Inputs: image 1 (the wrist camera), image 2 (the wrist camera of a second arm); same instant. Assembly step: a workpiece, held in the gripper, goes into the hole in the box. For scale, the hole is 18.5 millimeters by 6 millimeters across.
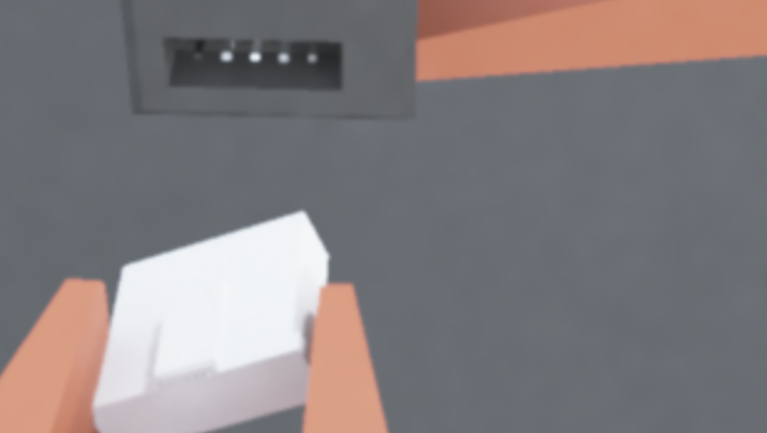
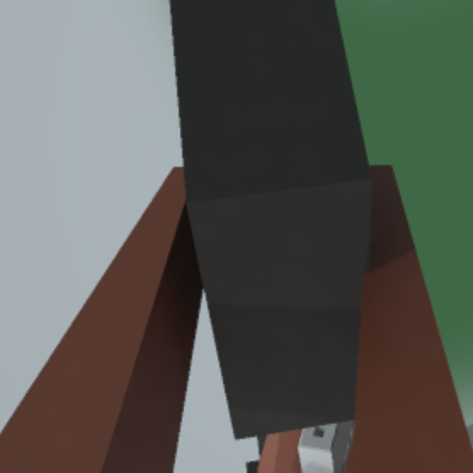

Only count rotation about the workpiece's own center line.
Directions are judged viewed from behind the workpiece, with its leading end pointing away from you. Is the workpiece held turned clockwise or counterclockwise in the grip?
counterclockwise

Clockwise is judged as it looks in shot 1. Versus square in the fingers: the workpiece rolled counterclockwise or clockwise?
counterclockwise

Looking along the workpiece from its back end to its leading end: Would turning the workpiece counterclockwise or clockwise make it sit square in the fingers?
clockwise

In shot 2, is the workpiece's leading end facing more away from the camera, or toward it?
toward
